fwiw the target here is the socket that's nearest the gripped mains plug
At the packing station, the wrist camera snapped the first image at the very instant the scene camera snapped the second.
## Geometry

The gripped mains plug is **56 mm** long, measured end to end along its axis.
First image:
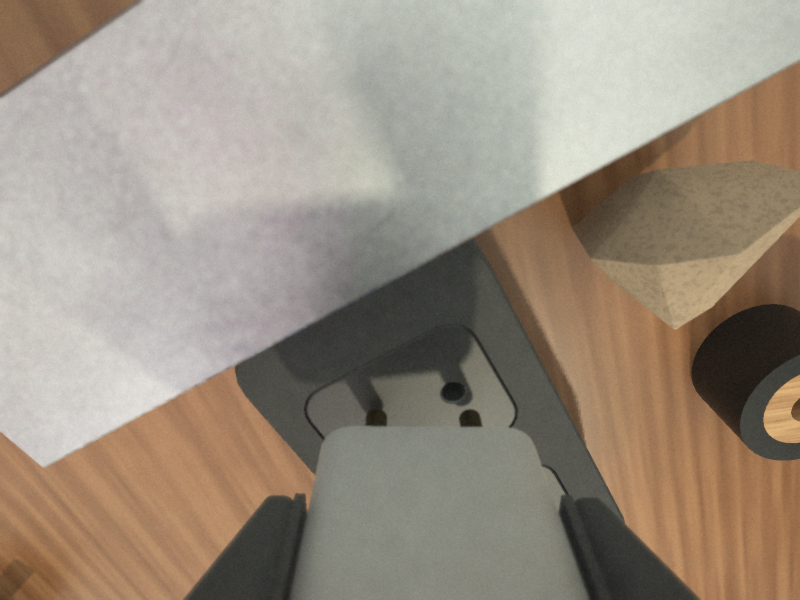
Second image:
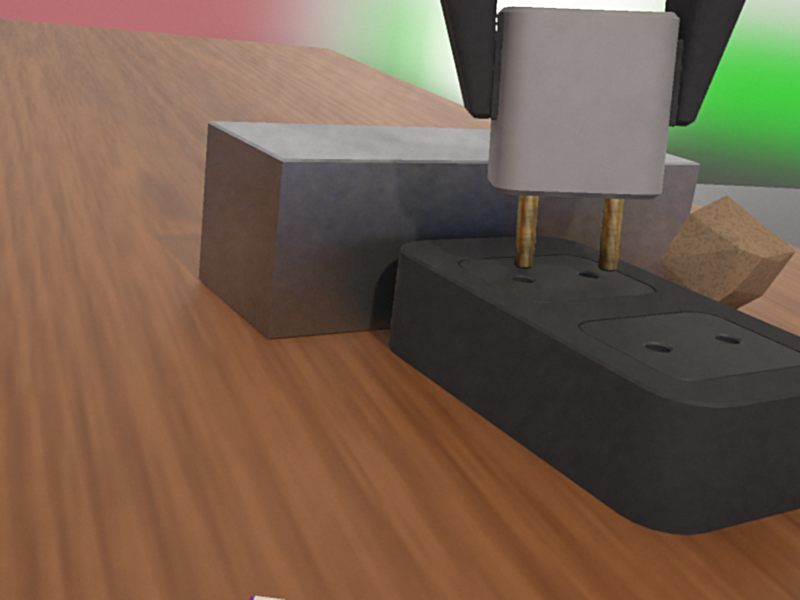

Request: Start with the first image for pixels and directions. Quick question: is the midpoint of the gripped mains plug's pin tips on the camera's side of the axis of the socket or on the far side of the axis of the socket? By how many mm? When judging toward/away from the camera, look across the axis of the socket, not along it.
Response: Camera's side, 0.2 mm
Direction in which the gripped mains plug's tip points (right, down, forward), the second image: [-0.04, 0.97, 0.26]
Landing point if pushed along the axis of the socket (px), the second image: (564, 276)
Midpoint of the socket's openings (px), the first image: (413, 412)

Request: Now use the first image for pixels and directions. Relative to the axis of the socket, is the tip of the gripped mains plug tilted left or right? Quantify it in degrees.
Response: Right, 4°

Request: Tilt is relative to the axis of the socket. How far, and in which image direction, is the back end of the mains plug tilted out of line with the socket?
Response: 4° to the left
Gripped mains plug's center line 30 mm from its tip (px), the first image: (430, 530)
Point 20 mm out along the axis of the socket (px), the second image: (571, 189)
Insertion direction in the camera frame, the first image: [-0.08, -0.44, 0.89]
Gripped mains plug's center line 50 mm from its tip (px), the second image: (584, 39)
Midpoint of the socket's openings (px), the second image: (556, 276)

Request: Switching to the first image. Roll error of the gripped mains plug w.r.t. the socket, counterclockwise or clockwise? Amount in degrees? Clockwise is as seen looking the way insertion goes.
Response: Clockwise, 30°

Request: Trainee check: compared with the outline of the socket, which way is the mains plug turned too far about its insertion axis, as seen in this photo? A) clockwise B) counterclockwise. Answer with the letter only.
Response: A
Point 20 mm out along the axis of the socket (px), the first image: (424, 484)

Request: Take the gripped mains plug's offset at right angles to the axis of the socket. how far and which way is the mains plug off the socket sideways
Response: 1.9 mm right

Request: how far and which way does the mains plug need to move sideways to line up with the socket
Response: 1.9 mm left
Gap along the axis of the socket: 2.0 mm
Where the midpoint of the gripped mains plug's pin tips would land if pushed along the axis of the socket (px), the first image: (421, 410)

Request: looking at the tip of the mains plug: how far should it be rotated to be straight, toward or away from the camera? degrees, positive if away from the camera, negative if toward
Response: -4°

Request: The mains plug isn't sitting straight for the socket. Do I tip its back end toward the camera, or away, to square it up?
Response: Away

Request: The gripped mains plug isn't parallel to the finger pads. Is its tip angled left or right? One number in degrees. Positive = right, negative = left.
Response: 0
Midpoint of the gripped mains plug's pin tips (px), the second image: (565, 268)
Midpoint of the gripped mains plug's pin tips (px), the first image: (423, 416)

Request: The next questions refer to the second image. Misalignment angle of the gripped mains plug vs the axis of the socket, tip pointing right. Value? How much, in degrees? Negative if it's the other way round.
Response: 5
